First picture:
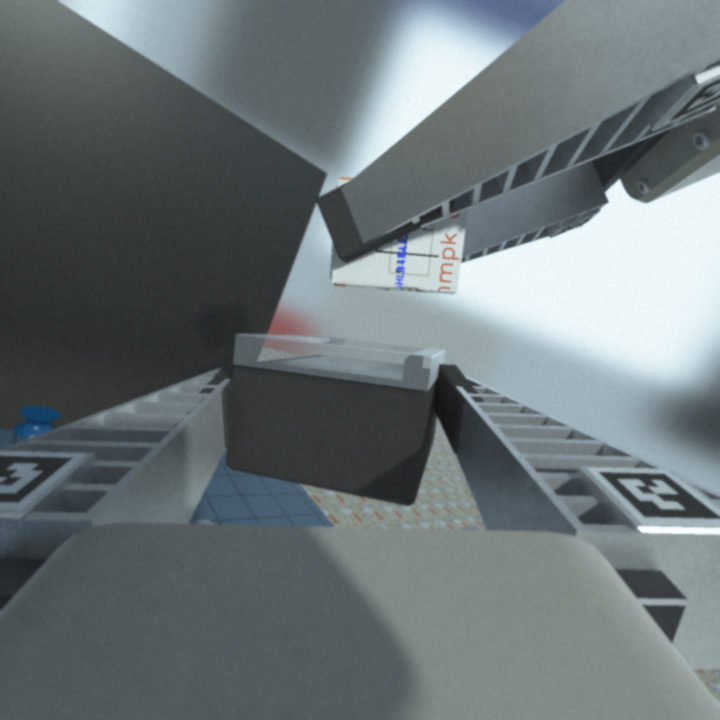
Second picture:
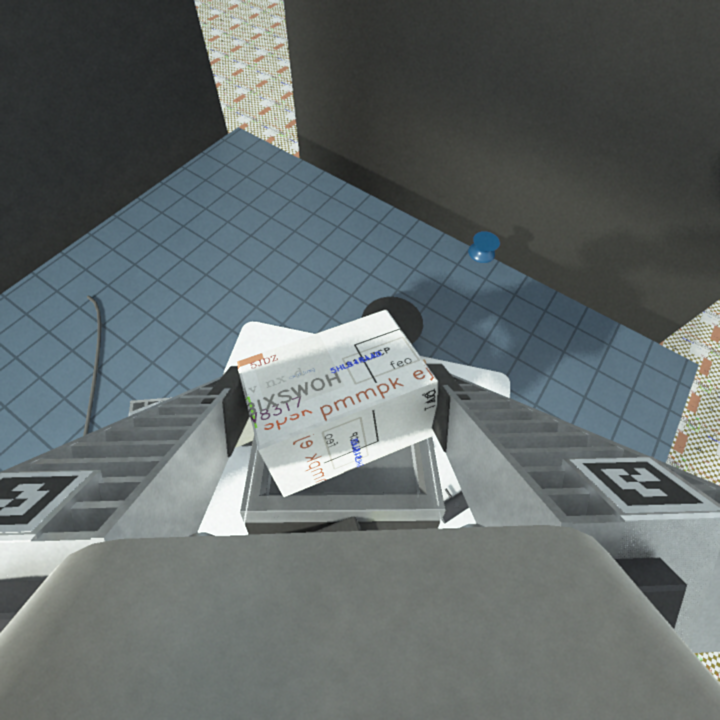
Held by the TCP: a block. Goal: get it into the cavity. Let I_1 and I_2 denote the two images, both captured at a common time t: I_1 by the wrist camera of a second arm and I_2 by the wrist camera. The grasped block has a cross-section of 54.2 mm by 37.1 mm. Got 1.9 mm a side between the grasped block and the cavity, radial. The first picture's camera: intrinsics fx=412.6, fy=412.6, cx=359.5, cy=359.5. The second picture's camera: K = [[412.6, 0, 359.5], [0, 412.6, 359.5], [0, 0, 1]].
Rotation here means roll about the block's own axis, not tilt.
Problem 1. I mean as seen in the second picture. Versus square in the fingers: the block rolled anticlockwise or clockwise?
anticlockwise
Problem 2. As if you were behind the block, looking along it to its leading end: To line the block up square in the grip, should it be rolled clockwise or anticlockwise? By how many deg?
clockwise, 19 degrees
